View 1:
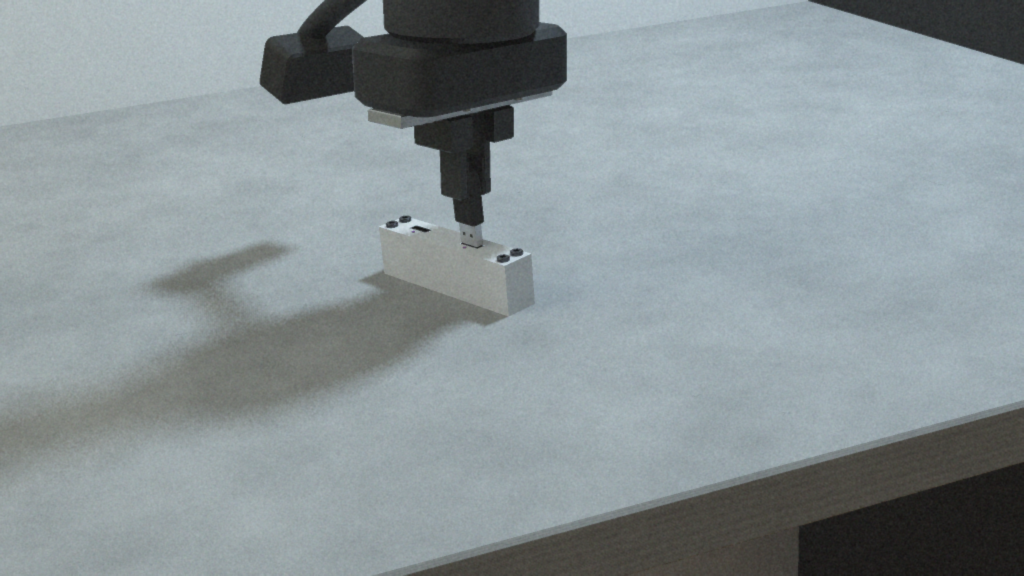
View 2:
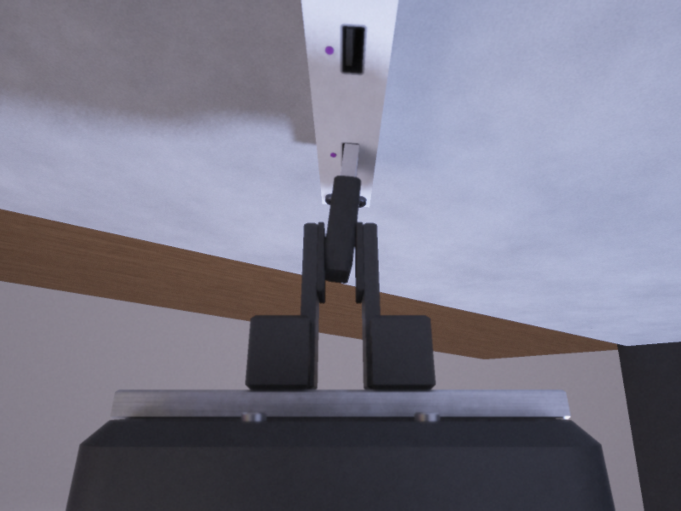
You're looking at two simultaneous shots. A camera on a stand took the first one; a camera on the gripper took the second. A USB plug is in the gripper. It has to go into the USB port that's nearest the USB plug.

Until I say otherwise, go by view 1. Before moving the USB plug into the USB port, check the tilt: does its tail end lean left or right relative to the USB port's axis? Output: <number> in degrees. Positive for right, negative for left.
-1

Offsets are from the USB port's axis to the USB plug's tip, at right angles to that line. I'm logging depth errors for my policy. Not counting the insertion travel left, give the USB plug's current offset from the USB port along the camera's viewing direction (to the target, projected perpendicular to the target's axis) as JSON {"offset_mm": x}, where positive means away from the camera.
{"offset_mm": 0.9}

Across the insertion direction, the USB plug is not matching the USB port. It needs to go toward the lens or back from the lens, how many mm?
Toward the lens, 0.9 mm.
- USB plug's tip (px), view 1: x=472, y=243
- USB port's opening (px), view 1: x=472, y=244
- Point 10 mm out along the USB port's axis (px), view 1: x=470, y=226
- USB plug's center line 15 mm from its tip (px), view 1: x=469, y=216
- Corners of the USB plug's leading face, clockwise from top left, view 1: x=460, y=242, x=467, y=239, x=483, y=244, x=477, y=247
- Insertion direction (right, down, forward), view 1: [0.07, 0.92, 0.39]
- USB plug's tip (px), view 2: x=351, y=155
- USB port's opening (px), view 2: x=349, y=155
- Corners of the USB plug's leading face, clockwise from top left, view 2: x=344, y=142, x=359, y=144, x=357, y=166, x=344, y=165
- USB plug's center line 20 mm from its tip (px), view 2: x=344, y=212
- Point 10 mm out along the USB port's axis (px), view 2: x=347, y=183
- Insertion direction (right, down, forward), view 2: [0.09, -0.93, 0.35]
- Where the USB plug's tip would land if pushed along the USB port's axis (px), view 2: x=351, y=154
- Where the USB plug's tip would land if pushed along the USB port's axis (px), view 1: x=472, y=244
